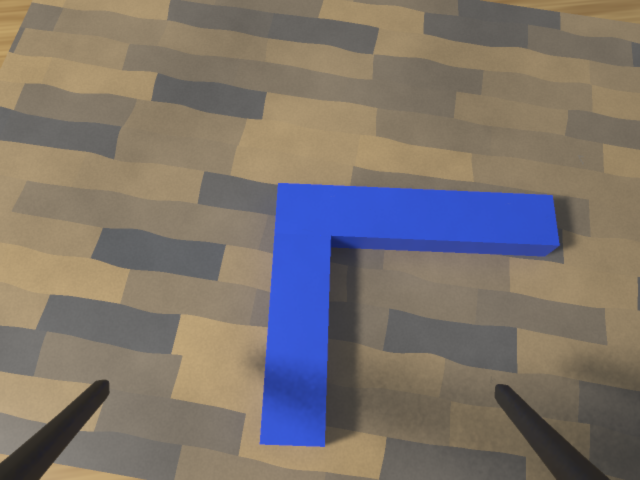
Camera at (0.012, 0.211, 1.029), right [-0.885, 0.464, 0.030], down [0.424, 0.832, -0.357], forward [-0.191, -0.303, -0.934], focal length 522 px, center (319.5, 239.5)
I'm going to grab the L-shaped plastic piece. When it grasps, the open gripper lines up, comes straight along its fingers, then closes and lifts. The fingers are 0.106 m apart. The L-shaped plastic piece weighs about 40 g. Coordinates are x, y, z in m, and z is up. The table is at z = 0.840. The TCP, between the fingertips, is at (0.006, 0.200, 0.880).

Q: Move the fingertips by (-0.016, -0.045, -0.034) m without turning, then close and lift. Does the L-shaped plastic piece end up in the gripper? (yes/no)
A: yes

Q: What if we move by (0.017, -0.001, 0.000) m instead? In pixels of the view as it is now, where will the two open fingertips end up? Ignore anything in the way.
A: (47, 413) and (441, 417)

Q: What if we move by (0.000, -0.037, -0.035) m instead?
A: (108, 302) and (404, 306)

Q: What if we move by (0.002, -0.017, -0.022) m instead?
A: (109, 348) and (437, 352)
